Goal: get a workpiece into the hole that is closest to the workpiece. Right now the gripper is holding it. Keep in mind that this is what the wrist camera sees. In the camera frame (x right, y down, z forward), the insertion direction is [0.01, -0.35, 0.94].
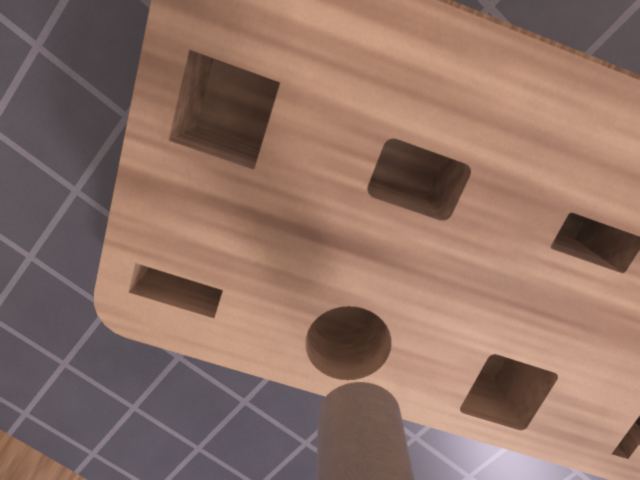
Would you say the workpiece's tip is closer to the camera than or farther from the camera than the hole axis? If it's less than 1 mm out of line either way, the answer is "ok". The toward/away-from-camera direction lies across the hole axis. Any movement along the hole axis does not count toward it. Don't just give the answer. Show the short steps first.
Leading end at (359, 416), hole at (348, 344)
Gap along the axis ≈ 26.4 mm
Pushed straight in, it lands at (353, 350)
Its miss has a component of 6.2 px farther from the camera
Scale that way ≈ 3.04 px/mm
Offset = 6.2 / 3.04 = 2.0 mm
=> farther
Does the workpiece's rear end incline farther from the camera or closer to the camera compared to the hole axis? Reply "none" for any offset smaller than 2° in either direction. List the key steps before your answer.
Leading end at (359, 416)
10 mm back along its center line: (362, 449)
If it were straight, that would be at (362, 449)
The difference has a component of 0.1 px farther from the camera
At about 3.72 px/mm, that's 0.1 / 3.72 = 0.0 mm
Its rear end leans asin(0.0 / 10) = 0° that way
=> none
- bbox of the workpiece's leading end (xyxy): [318, 382, 400, 448]
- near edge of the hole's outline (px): (345, 306)
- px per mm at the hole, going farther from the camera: 3.1
